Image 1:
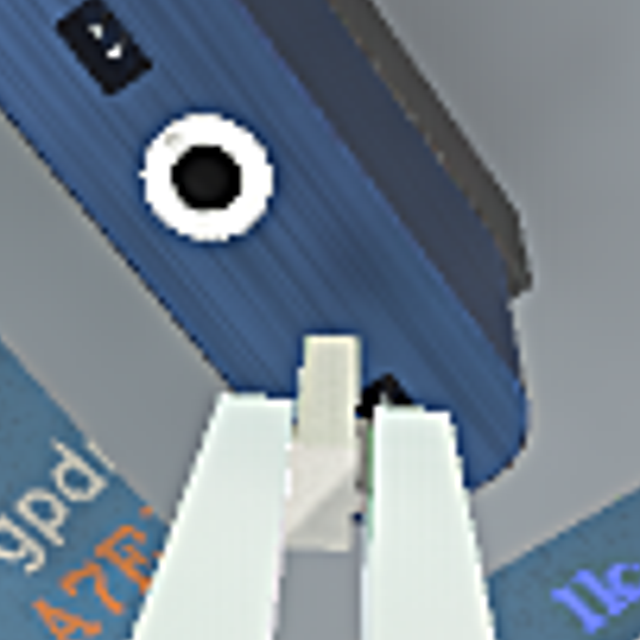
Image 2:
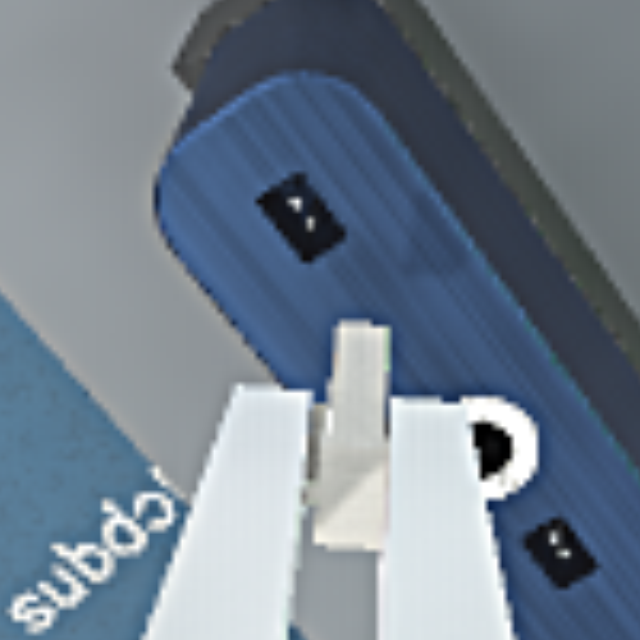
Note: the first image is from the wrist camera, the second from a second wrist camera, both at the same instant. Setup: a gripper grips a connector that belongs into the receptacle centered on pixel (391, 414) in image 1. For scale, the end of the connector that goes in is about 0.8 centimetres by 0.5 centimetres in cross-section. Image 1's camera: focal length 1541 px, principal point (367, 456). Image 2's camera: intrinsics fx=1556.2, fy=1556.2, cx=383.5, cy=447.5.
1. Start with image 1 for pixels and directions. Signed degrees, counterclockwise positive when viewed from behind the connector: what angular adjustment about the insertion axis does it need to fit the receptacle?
+40

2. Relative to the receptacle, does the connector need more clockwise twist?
No.

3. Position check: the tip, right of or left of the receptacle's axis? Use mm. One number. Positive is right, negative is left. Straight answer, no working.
-6.4

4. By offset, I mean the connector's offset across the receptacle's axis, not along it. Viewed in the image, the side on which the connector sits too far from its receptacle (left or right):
Left

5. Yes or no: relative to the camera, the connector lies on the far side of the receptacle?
No
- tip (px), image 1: (329, 373)
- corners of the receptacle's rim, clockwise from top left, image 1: (346, 398), (389, 371), (435, 431), (392, 457)
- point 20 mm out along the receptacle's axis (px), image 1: (391, 510)
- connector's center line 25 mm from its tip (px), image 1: (320, 497)
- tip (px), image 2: (361, 361)
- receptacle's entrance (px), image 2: (302, 218)
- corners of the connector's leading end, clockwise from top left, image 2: (337, 320), (390, 325), (383, 400), (331, 396)
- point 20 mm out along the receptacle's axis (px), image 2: (288, 297)
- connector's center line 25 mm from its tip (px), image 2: (350, 497)
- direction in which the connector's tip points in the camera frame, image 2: [0.02, -0.49, 0.87]
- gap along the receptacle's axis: 11.3 mm
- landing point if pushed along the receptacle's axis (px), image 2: (364, 313)
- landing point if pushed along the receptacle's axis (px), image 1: (333, 326)
